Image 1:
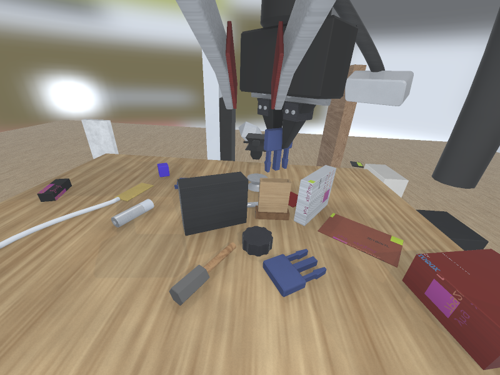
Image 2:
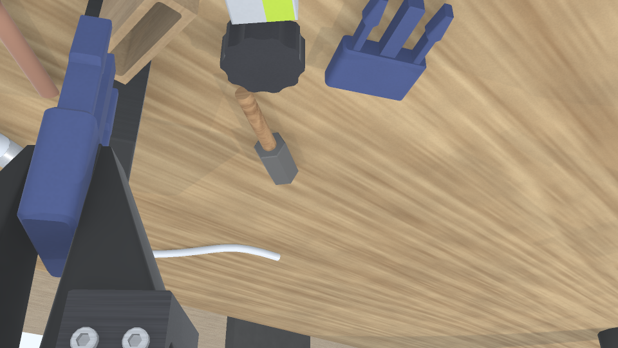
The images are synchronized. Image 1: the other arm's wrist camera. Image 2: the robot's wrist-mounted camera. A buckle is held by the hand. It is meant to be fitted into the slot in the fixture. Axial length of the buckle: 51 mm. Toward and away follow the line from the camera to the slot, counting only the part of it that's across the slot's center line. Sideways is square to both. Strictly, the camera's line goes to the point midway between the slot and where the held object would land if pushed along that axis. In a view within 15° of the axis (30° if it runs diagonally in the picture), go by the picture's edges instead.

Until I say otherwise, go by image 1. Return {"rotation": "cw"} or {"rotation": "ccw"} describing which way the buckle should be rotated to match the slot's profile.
{"rotation": "cw"}
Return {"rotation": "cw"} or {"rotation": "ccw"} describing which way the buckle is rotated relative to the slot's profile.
{"rotation": "ccw"}
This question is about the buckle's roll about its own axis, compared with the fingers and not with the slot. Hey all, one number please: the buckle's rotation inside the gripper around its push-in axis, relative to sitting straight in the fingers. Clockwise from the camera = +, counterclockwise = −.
13°
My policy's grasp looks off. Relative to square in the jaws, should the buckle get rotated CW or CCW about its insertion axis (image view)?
CCW
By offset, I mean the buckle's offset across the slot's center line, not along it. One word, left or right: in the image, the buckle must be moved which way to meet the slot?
right
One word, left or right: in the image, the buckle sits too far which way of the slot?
left
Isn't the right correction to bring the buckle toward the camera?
Yes
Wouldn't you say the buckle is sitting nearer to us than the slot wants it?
No
